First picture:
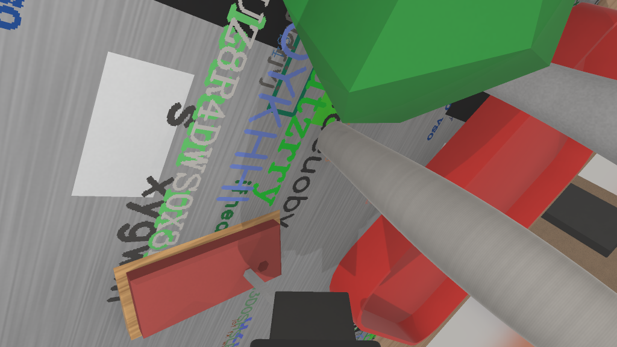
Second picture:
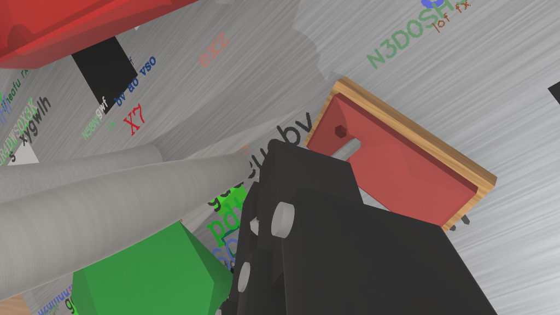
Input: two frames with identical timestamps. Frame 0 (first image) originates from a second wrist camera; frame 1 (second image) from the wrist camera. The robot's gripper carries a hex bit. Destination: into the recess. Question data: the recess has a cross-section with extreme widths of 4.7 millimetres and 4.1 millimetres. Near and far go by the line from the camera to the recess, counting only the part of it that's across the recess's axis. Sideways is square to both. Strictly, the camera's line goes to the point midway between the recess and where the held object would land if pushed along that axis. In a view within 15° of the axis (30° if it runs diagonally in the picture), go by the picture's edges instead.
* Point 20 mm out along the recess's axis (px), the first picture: (295, 298)
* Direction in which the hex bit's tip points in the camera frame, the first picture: [-0.60, -0.29, 0.75]
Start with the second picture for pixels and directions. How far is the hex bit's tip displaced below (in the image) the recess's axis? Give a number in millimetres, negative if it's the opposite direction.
2.7
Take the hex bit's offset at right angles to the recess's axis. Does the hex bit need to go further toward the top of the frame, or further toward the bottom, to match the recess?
Further toward the top
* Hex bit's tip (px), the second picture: (355, 143)
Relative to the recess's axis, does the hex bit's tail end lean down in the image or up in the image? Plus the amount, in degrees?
Down, 3 degrees
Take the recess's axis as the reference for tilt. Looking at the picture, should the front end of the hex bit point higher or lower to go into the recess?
lower
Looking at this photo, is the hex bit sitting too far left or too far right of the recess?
It's sitting too far right.
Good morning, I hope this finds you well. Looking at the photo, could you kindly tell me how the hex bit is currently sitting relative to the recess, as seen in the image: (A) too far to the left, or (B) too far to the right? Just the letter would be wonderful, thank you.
B
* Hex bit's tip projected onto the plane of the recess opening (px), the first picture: (247, 273)
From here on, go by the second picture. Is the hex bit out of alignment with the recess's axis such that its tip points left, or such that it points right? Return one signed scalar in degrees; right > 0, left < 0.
1
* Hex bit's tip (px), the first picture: (247, 273)
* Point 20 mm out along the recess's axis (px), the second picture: (310, 152)
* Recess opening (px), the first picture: (263, 266)
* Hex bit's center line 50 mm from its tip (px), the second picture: (259, 225)
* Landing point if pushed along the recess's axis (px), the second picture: (356, 143)
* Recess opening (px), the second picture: (340, 131)
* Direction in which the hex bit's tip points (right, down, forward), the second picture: [0.57, -0.38, 0.72]
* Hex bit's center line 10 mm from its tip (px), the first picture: (262, 288)
